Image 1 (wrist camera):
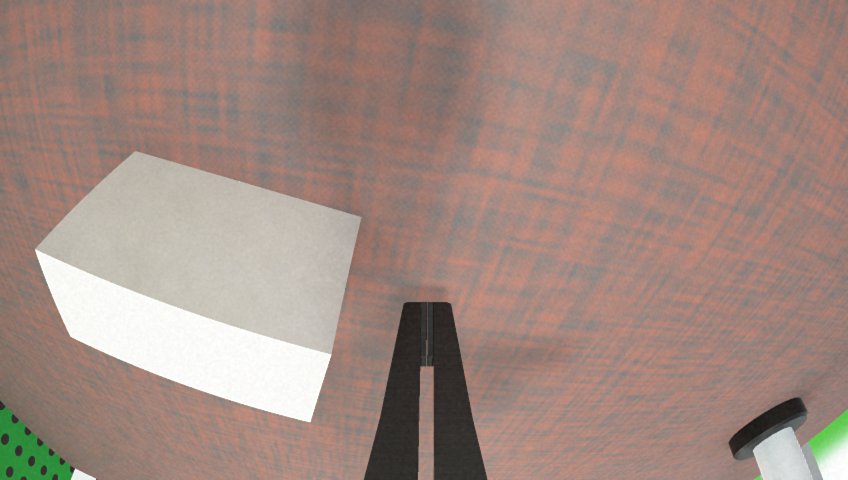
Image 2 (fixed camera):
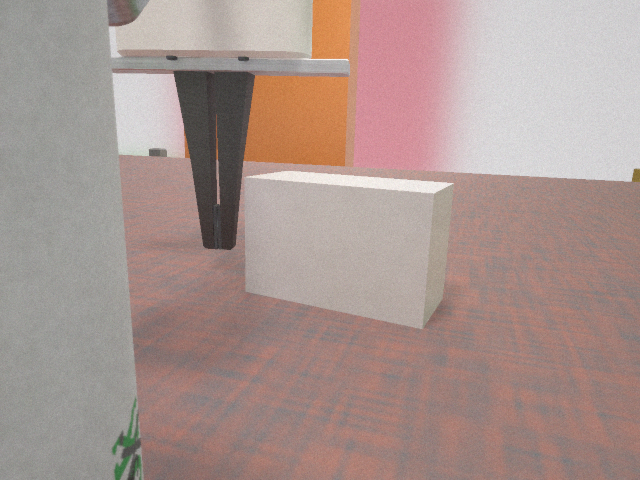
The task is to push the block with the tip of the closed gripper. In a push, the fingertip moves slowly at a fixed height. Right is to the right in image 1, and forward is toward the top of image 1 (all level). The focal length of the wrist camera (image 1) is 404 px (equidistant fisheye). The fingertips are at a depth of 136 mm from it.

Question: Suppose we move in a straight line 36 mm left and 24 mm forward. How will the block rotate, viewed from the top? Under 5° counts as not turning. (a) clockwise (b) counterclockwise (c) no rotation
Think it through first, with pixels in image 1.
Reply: The push goes from (427, 306) to (311, 249).
In image 1, it goes mostly left.
The center of mass is at (205, 278). Projected to the push's height, it's at (222, 249).
The push's line passes above the center of mass.
Pushing left, above the center of mass, turns it counterclockwise.
Answer: b

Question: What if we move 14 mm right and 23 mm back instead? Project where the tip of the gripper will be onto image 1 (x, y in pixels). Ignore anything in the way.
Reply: (464, 347)

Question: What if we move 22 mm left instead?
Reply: (362, 305)
